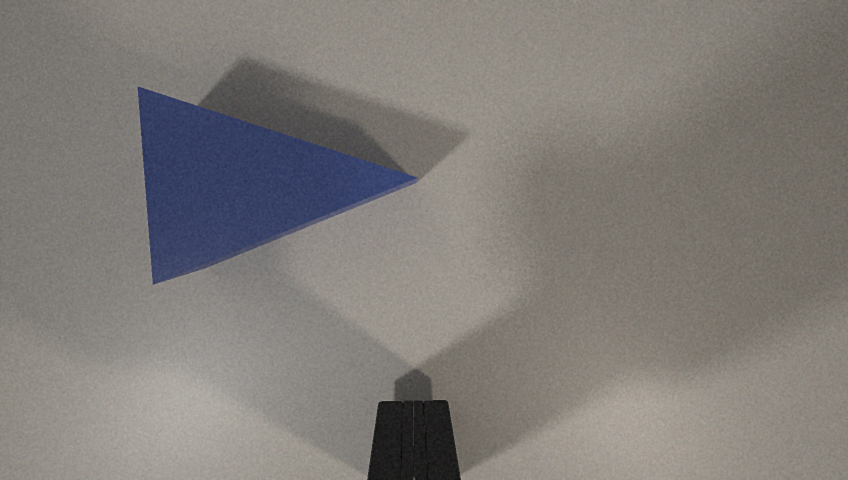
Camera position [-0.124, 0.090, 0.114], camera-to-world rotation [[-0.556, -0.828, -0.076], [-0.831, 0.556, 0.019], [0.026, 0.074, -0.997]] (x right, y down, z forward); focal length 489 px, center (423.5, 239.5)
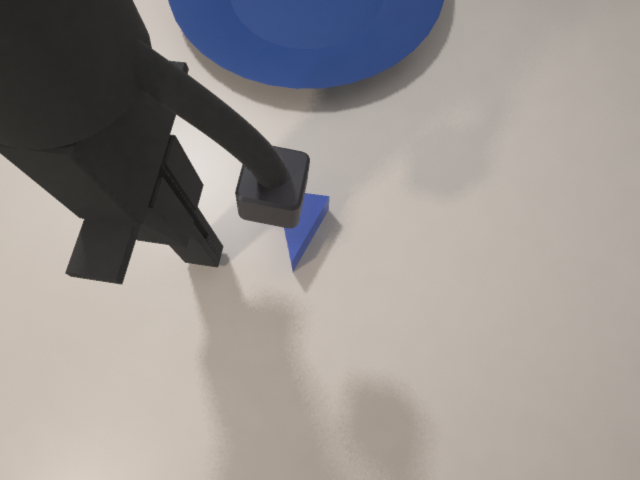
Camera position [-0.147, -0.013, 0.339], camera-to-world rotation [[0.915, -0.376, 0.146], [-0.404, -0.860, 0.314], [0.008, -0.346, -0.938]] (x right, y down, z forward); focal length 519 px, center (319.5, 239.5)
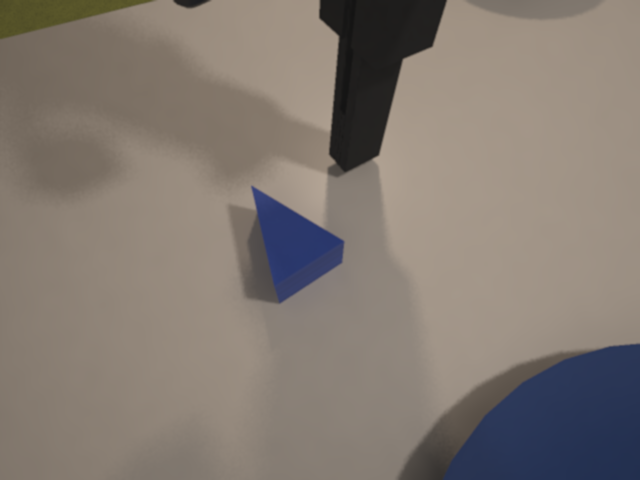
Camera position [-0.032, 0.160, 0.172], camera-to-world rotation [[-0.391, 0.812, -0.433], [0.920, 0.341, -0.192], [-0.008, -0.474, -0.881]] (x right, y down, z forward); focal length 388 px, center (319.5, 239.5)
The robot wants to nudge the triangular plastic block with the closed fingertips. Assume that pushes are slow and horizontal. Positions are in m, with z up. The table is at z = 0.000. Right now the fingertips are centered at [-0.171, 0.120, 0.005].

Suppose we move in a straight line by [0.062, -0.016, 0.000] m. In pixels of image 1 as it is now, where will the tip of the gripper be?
[315, 185]

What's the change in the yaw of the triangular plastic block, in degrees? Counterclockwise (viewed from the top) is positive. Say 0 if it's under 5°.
43
